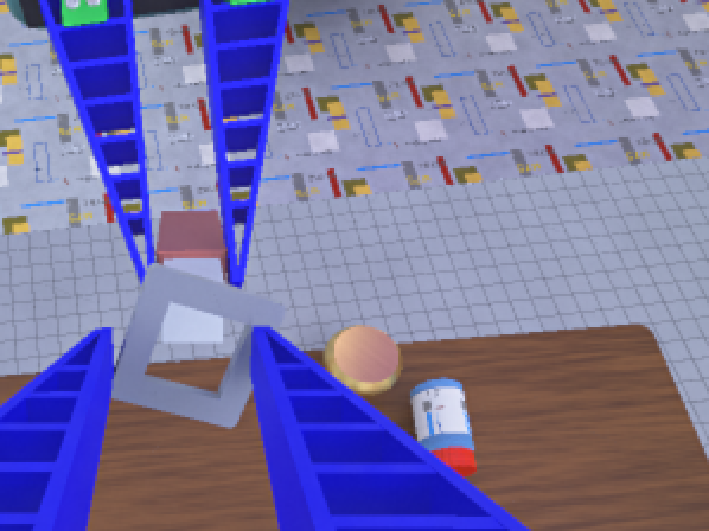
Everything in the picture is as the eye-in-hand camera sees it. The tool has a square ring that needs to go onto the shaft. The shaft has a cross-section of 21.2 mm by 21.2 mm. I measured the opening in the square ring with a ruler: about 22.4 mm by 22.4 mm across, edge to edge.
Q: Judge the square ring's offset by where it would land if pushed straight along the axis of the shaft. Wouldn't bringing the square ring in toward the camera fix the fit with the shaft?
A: No
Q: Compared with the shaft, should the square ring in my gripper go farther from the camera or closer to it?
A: It should go farther from the camera.
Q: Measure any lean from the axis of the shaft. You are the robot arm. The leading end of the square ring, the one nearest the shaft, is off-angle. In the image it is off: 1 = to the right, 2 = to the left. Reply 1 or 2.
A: 2
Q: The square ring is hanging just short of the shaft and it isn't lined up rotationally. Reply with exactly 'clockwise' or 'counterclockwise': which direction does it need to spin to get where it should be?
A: counterclockwise
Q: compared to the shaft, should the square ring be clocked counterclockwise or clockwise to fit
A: counterclockwise
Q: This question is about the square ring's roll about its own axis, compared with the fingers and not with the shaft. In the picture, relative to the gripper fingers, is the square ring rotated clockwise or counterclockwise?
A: It's rotated clockwise.
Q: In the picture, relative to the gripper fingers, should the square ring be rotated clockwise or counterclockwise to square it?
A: It should be rotated counterclockwise.
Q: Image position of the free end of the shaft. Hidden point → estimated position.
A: (192, 313)
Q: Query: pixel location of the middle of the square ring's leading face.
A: (193, 346)
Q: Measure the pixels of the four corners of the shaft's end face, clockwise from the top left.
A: (161, 284), (224, 283), (222, 342), (162, 343)
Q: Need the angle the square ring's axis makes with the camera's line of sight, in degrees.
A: 24 degrees
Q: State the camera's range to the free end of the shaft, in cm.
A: 24.0 cm
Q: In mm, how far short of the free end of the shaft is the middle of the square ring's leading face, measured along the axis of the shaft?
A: Can't tell exactly from this far: roughly 34 to 59 mm. A closer look would settle it.
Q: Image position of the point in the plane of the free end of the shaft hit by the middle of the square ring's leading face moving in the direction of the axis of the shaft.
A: (190, 288)
